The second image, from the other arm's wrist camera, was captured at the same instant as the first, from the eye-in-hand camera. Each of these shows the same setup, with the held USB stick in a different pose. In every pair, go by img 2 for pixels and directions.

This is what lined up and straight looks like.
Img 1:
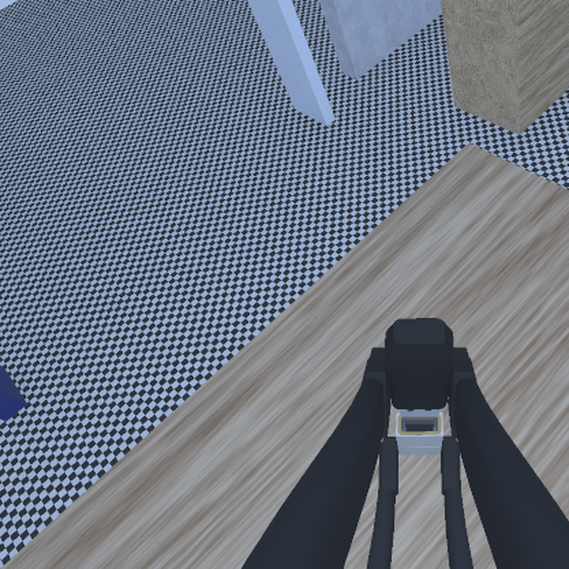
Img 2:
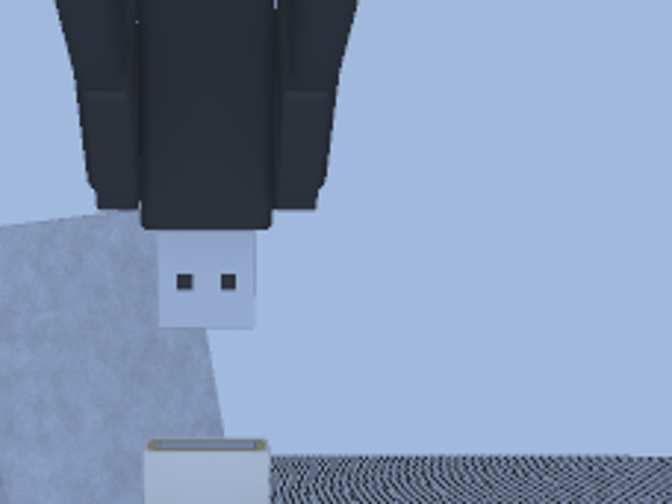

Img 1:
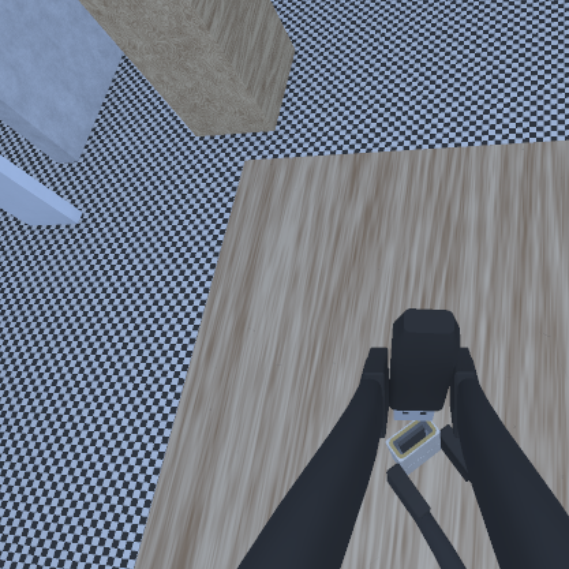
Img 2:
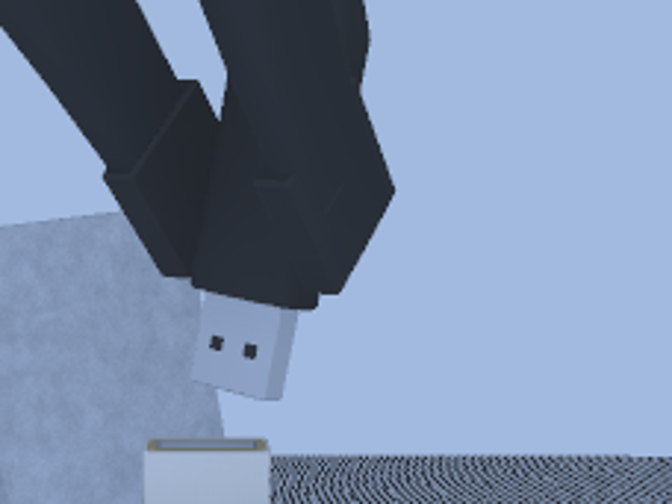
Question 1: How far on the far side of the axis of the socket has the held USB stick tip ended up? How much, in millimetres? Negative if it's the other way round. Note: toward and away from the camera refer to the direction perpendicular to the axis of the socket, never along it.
+4
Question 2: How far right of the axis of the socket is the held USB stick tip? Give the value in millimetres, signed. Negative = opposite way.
+4
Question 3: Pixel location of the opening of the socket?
x=206, y=444
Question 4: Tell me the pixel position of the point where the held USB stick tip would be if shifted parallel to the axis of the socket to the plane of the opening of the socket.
x=234, y=438

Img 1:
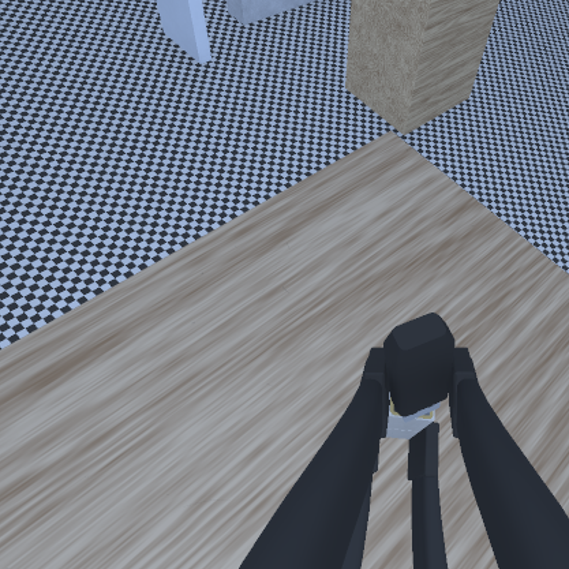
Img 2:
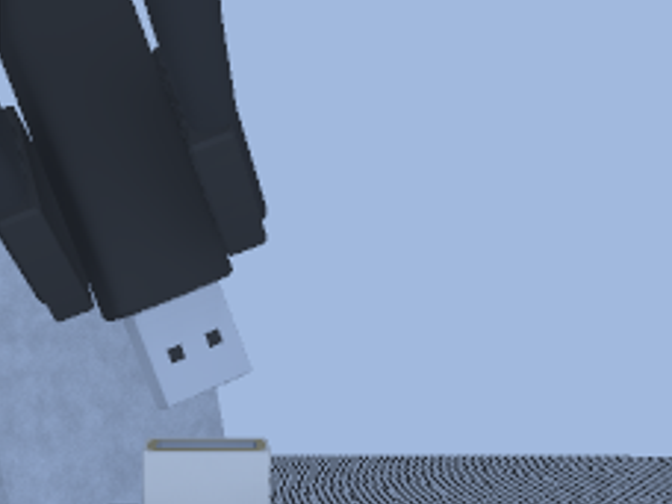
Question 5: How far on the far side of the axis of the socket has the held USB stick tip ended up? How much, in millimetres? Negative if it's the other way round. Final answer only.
-3
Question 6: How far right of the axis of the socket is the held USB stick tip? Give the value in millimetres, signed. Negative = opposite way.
0
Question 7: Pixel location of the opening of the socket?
x=206, y=444
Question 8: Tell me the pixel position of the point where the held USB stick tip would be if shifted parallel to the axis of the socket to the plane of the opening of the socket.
x=205, y=450

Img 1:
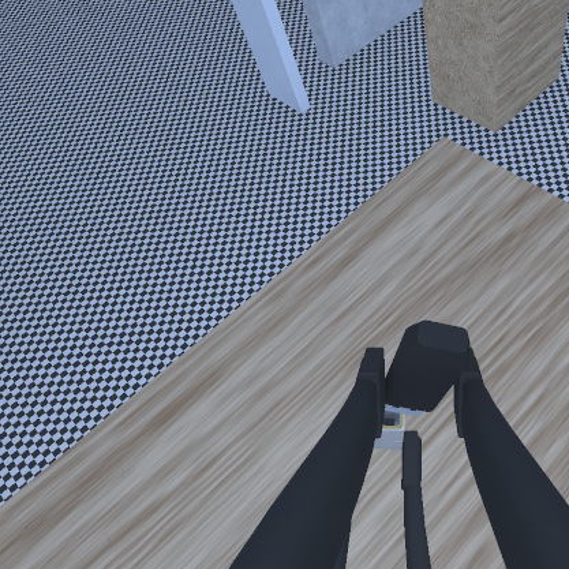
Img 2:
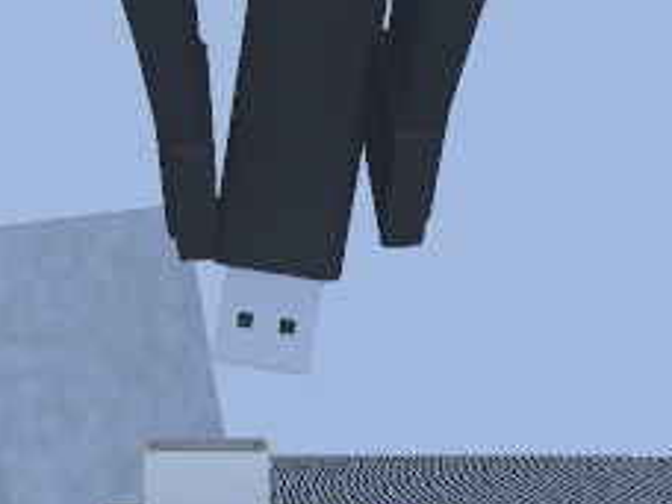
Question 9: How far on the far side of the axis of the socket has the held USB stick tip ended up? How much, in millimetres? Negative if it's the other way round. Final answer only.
+1
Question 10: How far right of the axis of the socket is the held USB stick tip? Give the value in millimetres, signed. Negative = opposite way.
+7
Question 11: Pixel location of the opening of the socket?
x=206, y=444
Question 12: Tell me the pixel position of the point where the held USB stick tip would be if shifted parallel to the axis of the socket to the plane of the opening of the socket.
x=259, y=444
